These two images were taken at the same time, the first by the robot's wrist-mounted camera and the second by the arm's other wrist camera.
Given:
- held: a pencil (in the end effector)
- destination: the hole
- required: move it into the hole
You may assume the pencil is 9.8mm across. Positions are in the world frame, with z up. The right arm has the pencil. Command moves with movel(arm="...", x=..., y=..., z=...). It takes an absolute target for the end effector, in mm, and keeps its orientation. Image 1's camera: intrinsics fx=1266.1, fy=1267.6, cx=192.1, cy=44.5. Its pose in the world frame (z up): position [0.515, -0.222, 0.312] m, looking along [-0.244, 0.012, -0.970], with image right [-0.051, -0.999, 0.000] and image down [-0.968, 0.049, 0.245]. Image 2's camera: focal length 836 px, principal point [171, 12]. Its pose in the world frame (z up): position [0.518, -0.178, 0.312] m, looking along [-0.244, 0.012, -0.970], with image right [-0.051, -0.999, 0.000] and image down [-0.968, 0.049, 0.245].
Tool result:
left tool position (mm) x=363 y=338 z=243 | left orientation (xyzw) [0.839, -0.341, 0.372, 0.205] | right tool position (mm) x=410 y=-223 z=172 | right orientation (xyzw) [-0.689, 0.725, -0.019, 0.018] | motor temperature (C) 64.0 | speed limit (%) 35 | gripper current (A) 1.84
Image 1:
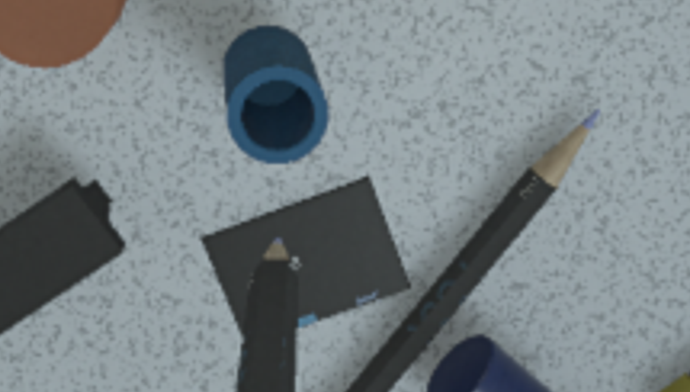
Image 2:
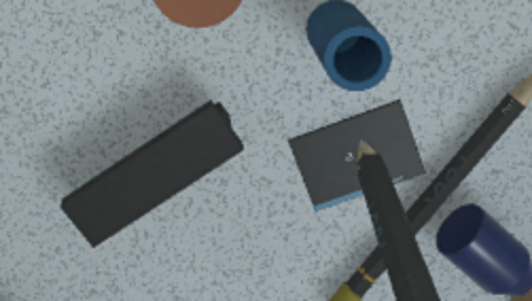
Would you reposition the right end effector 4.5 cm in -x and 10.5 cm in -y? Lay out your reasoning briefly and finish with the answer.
Now at x=410 y=-223 z=172
Move by x=-45 y=-105 z=0
x: 410 - 45 = 365
y: -223 - 105 = -328
z: 172 + 0 = 172
Answer: movel(arm="right", x=365, y=-328, z=172)
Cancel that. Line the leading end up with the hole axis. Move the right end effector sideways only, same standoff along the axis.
movel(arm="right", x=434, y=-225, z=172)
